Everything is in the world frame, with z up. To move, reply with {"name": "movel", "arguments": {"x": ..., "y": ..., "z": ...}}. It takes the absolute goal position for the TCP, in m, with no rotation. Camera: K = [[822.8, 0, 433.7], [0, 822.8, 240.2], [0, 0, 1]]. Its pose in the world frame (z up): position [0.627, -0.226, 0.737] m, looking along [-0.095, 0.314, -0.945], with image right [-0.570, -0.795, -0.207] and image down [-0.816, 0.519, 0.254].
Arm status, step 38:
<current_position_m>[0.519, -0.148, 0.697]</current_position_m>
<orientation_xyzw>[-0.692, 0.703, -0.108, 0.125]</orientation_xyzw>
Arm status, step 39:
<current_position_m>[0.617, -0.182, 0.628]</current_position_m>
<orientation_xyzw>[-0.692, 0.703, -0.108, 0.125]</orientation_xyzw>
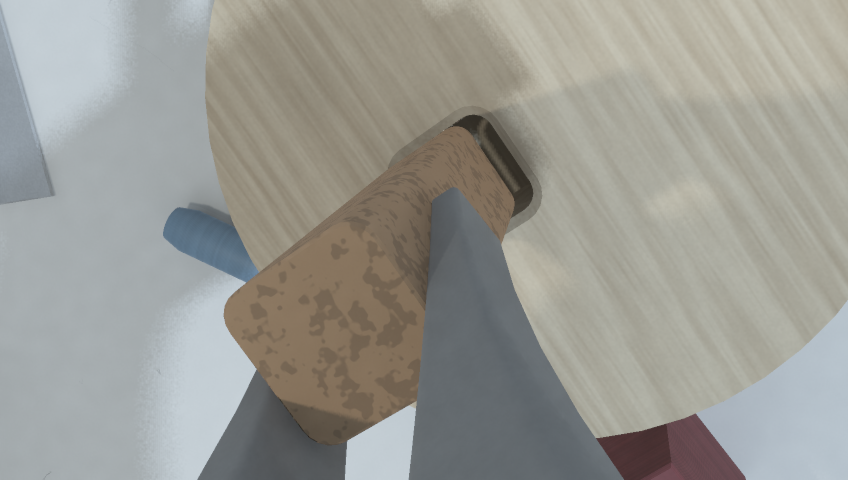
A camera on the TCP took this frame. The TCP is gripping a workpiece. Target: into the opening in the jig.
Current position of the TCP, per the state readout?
[0.617, -0.182, 0.628]
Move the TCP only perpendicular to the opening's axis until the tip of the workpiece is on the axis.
{"name": "movel", "arguments": {"x": 0.616, "y": -0.184, "z": 0.628}}
